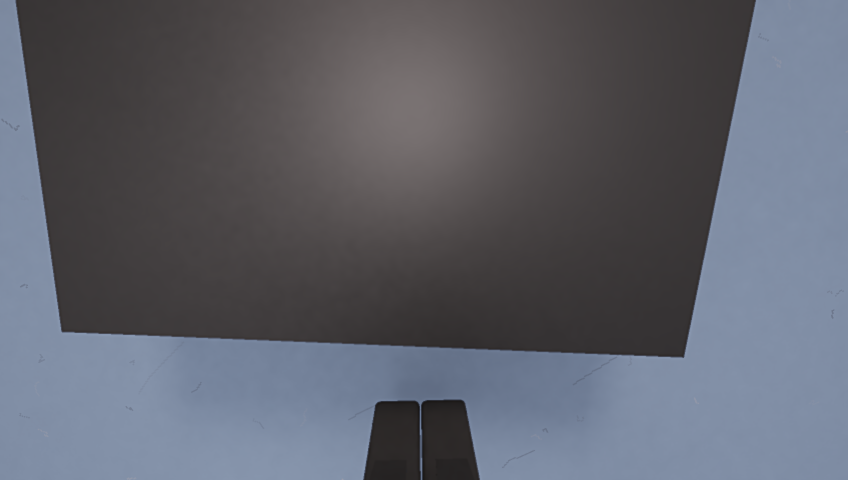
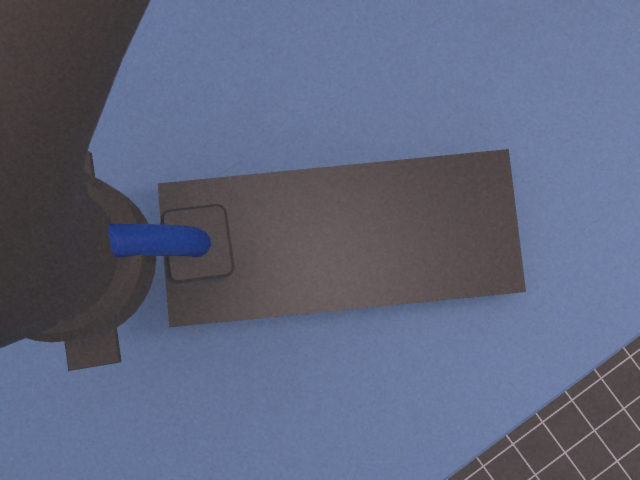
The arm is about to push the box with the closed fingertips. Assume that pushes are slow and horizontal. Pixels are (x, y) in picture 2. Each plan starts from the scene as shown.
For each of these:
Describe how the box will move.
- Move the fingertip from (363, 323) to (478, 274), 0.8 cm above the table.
It slides, and turns counterclockwise by about 10° (seen from above).
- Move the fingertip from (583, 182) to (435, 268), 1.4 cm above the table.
It slides, and turns clockwise by about 10° (seen from above).
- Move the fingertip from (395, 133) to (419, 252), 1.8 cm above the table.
It slides, and turns clockwise by about 30° (seen from above).
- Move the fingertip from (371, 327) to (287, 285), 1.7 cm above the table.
It slides, and turns clockwise by about 10° (seen from above).
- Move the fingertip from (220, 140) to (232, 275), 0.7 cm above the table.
It slides, and turns counterclockwise by about 25° (seen from above).
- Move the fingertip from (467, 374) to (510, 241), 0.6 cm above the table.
It slides, and turns counterclockwise by about 15° (seen from above).
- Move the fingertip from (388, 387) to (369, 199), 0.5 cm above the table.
It slides, and turns counterclockwise by about 30° (seen from above).
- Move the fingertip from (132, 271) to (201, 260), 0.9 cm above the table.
It slides along with almost no turn.
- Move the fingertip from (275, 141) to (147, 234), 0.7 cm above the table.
It slides, and turns counterclockwise by about 15° (seen from above).
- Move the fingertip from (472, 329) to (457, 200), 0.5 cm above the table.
It slides, and turns counterclockwise by about 25° (seen from above).
